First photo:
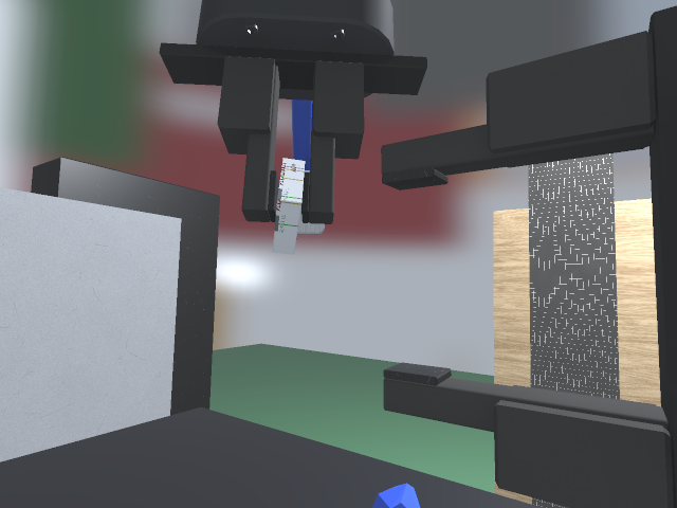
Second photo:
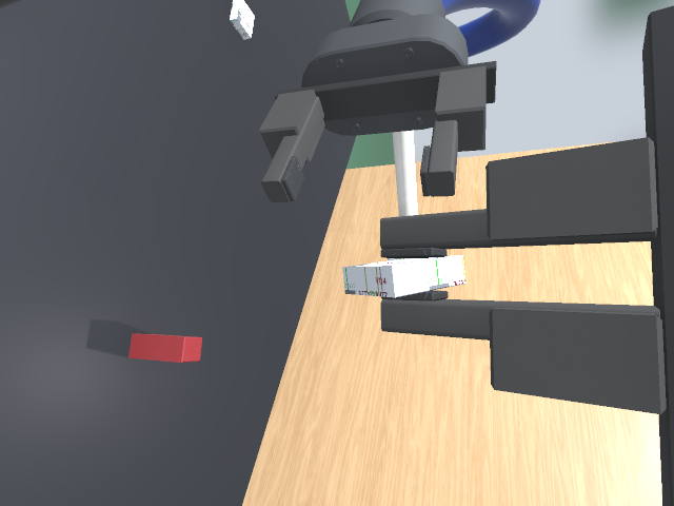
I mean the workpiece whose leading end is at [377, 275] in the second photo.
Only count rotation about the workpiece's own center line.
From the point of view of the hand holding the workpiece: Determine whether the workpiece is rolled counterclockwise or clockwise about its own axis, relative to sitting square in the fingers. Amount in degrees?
7.1° counterclockwise
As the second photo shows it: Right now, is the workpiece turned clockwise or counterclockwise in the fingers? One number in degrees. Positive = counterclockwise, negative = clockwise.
7.1
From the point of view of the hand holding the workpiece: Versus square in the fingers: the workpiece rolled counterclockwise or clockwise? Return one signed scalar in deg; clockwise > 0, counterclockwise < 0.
-7.1
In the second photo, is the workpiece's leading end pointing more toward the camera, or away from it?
away
